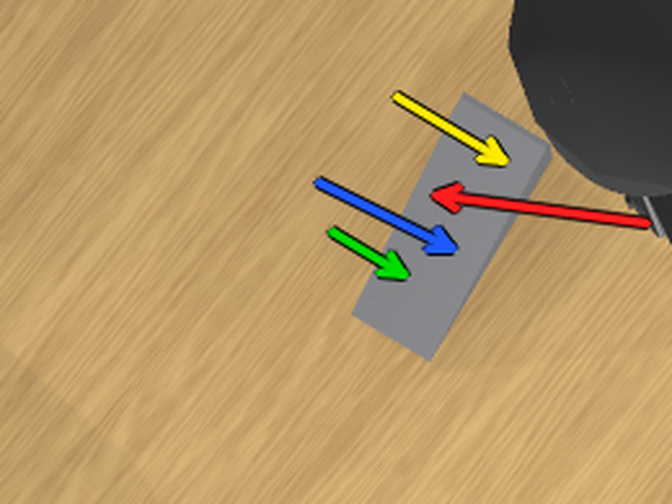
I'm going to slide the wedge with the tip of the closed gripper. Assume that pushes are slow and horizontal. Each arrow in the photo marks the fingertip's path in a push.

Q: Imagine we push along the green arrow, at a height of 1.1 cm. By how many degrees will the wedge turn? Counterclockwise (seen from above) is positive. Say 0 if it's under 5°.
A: 26
